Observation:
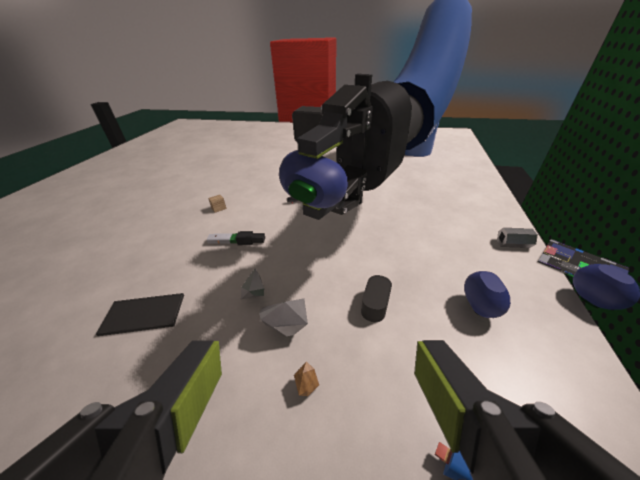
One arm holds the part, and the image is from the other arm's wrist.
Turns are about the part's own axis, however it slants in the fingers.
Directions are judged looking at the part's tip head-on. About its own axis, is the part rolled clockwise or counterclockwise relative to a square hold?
Clockwise
